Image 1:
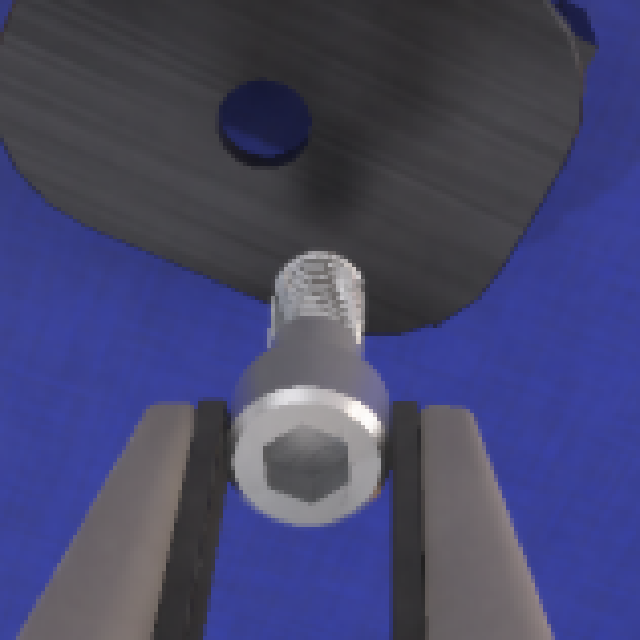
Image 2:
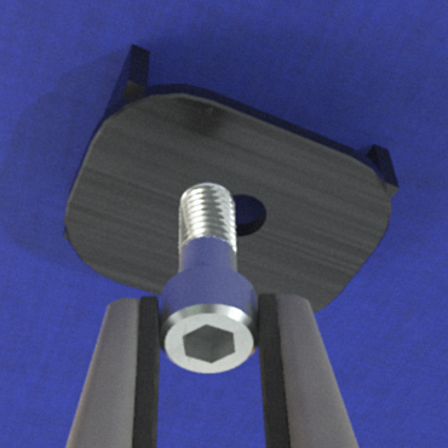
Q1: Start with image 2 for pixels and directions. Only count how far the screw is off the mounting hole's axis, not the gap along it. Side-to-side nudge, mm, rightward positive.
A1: 5.0 mm
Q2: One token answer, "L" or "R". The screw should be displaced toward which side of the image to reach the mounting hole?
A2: R
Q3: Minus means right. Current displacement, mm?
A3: 5.0 mm
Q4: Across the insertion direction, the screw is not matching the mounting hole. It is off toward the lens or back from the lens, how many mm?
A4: Toward the lens, 11.4 mm.
